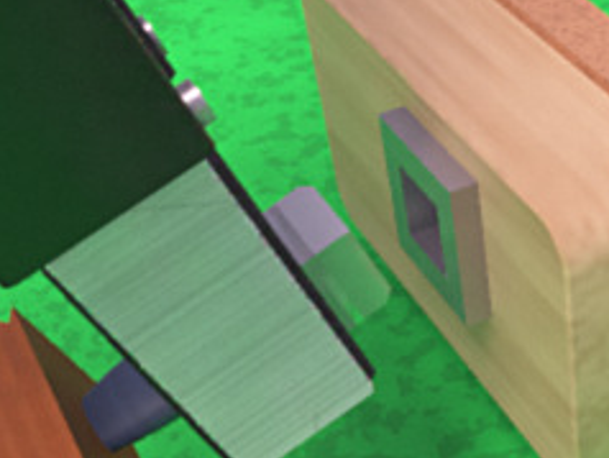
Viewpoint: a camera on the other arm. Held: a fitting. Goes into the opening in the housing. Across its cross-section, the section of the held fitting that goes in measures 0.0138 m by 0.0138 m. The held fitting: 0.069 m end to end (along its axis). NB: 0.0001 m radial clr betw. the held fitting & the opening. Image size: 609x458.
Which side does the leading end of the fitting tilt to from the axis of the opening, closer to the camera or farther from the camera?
Closer

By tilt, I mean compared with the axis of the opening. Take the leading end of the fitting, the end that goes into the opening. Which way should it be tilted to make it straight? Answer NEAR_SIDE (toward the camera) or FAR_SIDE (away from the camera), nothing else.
FAR_SIDE

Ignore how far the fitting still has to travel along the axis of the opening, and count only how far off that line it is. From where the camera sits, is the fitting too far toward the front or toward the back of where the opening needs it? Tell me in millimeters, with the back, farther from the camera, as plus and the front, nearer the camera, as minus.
-26.8 mm

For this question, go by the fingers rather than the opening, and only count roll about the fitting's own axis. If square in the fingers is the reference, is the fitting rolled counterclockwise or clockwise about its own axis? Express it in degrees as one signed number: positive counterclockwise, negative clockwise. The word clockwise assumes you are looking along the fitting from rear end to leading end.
0

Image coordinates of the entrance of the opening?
(422, 221)

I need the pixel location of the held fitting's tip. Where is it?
(352, 237)

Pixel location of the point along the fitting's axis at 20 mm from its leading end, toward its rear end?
(232, 326)

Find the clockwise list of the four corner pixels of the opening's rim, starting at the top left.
(398, 163), (436, 206), (446, 278), (409, 234)

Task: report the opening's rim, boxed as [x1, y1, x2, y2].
[398, 163, 446, 278]

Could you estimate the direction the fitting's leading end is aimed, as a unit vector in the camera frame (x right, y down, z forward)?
[0.79, -0.61, 0.10]

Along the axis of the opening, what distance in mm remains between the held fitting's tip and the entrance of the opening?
18.2 mm

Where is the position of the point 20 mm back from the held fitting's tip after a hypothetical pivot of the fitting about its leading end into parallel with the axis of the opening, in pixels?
(210, 287)

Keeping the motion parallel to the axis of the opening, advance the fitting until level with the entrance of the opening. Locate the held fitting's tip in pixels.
(471, 195)
